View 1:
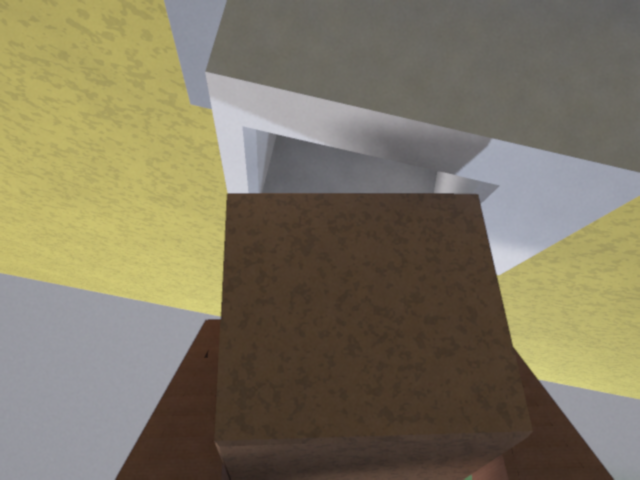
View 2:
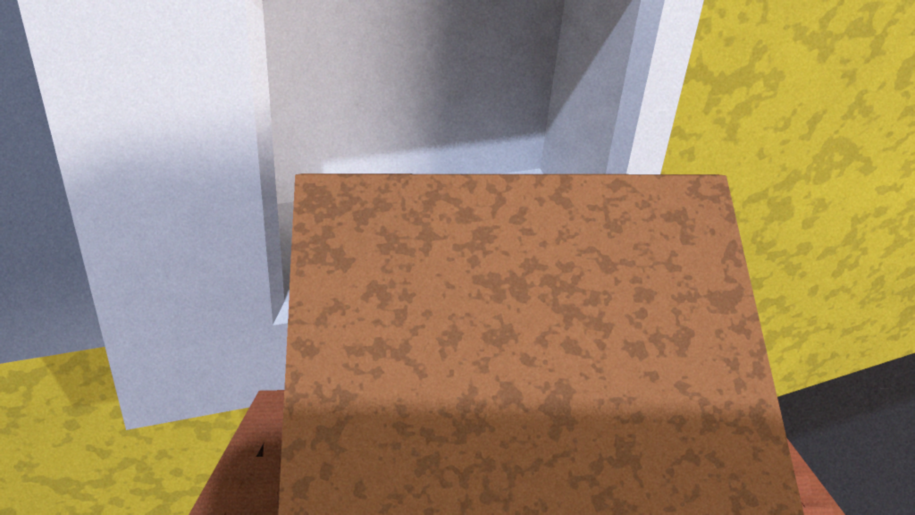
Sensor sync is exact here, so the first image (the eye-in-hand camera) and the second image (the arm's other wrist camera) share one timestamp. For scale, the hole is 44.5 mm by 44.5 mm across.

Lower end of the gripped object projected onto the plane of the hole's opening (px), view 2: [457, 202]
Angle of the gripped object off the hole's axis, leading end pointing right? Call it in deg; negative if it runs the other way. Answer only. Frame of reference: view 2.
18
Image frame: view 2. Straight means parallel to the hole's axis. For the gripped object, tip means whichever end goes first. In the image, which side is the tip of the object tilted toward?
Right
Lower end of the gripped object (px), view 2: [493, 279]
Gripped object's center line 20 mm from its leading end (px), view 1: [349, 348]
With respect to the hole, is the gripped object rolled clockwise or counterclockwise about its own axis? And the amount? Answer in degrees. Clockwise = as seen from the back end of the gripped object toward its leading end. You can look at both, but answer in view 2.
3° counterclockwise
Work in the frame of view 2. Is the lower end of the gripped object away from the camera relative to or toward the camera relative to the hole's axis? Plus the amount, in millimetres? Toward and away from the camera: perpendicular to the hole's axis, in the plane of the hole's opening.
7.0 mm away
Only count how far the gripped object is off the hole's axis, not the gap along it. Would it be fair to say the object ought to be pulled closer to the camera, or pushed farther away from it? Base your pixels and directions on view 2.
pulled
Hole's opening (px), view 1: [353, 200]
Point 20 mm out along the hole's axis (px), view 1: [335, 286]
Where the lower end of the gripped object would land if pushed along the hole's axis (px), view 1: [356, 188]
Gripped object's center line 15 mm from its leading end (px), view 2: [502, 396]
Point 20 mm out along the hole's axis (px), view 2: [509, 263]
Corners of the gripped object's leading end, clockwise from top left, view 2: [301, 173], [717, 174], [630, 356], [323, 360]
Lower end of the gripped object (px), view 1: [342, 254]
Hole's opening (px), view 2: [457, 156]
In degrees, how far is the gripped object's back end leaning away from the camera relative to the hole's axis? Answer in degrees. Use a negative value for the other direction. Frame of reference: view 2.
10
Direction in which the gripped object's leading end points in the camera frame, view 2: [-0.05, -0.85, 0.52]
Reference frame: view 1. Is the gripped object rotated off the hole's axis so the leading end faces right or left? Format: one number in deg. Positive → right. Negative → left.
-14
